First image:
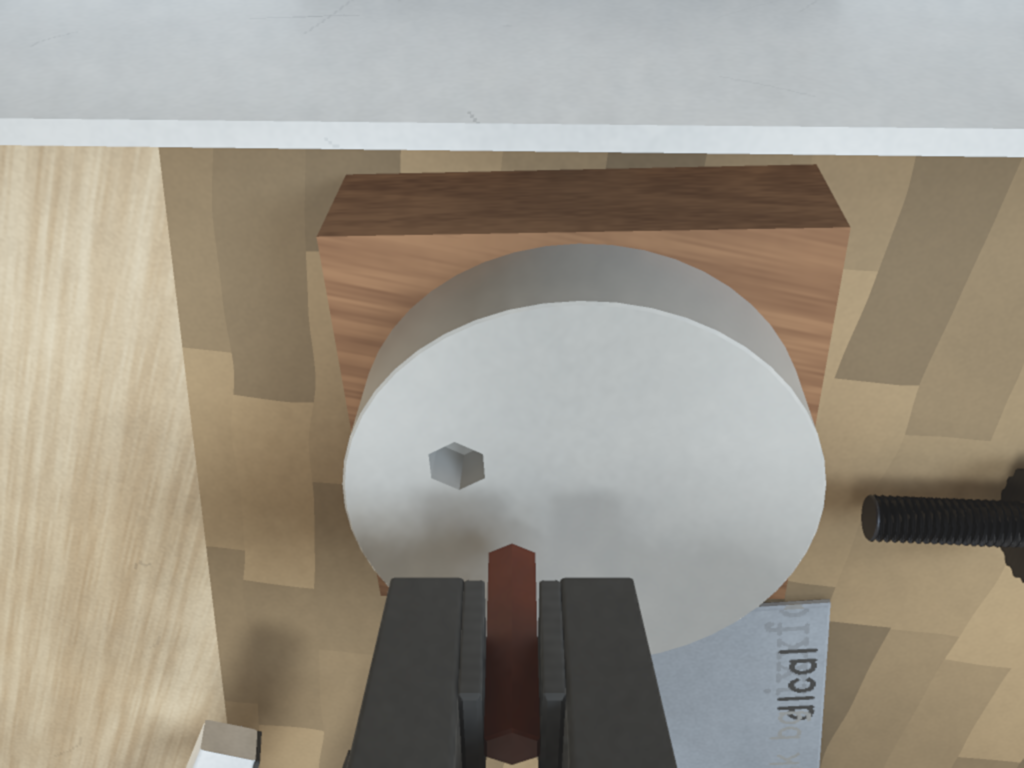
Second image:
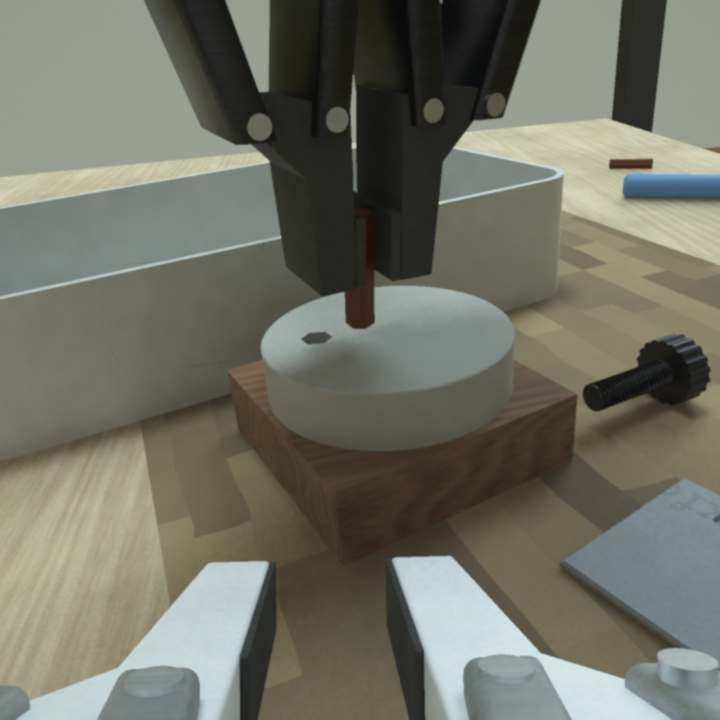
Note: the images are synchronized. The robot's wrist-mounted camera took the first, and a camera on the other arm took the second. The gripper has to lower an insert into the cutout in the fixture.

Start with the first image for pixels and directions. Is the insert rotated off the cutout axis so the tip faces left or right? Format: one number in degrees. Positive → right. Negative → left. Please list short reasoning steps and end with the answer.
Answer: Tip at (511, 559)
20 mm back along its center line: (511, 692)
If it were straight, that would be at (503, 688)
The difference has a component of 9.0 px right
At about 8.77 px/mm, that's 9.0 / 8.77 = 1.0 mm
Its back end leans asin(1.0 / 20) = 3° that way, so its tip points left
=> -3
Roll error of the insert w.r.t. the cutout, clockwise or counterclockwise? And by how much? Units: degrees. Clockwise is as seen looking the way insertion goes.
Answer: 3° clockwise
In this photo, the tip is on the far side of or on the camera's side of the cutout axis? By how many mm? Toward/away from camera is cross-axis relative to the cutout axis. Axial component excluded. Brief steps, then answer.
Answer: The first image: tip at (511, 559), cutout at (456, 466)
The second image: tip at (360, 324), cutout at (316, 337)
Let g be the gap along the axis, d the offset away from the first image's camera, and s the offset to the right in the first image
s ≈ 8.4 mm
In the first image it looks 11.1 mm out along the axis: 0.65 g + 0.76 d - 0.04 s = 11.1
In the second image it looks 2.1 mm out along the axis: 0.91 g - 0.4 d + 0.11 s = 2.1
Solving: g = 5.7 mm, d = 10.1 mm
=> 10.1 mm to the far side
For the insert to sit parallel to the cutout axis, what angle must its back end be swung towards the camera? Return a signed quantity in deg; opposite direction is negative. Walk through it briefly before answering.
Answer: If it were straight, the insert would be seen about 46° from end-on
It's seen about 48° from end-on
Its back end leans 48 - 46 = 2° away from the camera, so its tip points towards the camera
=> 2
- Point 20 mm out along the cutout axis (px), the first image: (440, 582)
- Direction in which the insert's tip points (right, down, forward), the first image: [0.00, -0.61, 0.79]
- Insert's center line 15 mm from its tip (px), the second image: (358, 264)
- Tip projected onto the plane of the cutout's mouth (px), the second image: (362, 345)
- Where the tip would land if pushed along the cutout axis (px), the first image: (514, 529)
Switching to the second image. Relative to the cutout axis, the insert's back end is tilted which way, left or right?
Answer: Right
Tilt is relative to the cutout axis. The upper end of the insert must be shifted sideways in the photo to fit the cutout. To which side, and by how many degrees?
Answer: Left, 3°
